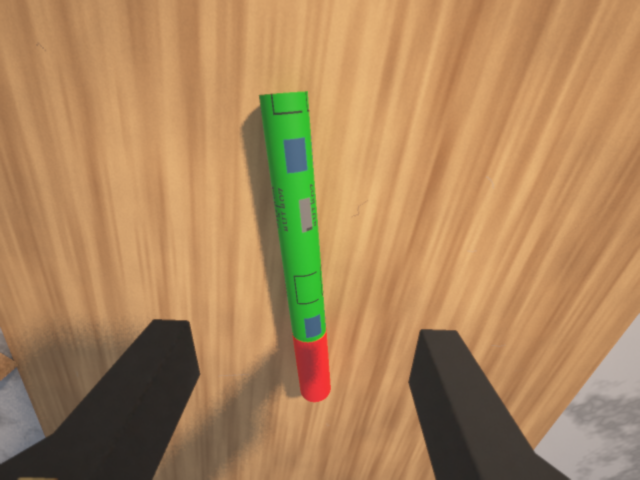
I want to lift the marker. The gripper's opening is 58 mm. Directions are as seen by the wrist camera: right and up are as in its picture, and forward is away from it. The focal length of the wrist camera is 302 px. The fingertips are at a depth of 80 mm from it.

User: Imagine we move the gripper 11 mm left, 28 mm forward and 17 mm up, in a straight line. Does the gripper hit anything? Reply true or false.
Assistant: false
